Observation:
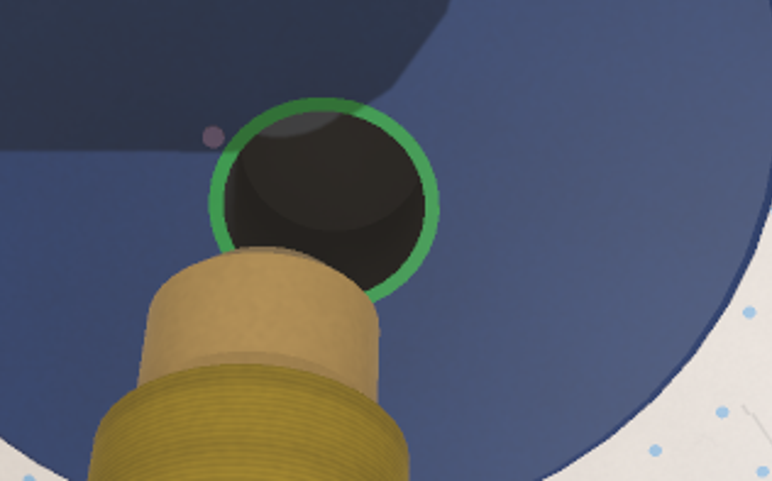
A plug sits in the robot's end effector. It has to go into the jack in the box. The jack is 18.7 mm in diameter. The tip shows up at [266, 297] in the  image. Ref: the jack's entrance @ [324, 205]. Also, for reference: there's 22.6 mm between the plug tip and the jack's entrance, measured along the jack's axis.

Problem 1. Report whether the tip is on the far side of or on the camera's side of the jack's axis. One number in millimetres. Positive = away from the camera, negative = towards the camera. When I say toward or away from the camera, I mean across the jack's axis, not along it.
-2
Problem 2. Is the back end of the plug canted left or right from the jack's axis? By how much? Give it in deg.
5° right
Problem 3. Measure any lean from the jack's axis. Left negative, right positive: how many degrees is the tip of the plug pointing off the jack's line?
-5°
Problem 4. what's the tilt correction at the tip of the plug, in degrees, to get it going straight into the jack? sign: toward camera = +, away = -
-25°
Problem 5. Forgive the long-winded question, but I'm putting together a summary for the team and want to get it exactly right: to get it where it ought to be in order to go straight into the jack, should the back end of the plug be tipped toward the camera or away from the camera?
Toward
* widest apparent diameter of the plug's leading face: 158 px
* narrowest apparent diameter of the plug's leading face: 98 px
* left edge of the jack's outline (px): [224, 189]
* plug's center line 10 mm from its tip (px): [256, 409]
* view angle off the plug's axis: 53°
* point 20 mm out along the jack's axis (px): [307, 314]
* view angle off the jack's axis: 25°
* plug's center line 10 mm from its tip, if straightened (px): [253, 363]
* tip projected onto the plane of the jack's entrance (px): [291, 176]
